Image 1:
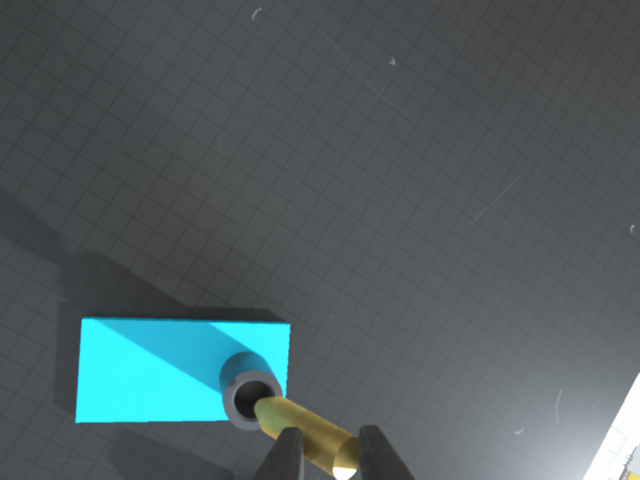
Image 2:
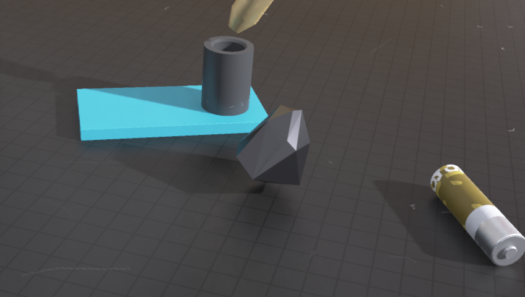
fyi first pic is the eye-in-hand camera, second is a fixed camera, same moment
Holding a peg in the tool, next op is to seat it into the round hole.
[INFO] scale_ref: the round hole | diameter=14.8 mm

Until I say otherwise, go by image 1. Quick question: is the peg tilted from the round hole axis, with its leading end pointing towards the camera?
Yes
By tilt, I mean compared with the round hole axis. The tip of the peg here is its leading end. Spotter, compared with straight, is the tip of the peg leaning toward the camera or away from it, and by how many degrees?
Toward the camera, 18°
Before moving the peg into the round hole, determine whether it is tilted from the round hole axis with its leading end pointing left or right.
Left
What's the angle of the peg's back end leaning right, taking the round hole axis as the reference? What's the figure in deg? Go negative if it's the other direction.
26
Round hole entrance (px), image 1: (253, 400)
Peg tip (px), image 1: (260, 406)
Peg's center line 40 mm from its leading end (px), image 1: (339, 452)
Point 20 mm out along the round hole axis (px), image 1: (260, 418)
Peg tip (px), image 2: (233, 28)
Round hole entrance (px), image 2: (229, 45)
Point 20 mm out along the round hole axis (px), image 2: (231, 3)
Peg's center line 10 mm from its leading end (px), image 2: (246, 11)
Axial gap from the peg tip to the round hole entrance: 7.8 mm
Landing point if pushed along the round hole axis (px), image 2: (232, 44)
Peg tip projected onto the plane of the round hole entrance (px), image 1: (258, 399)
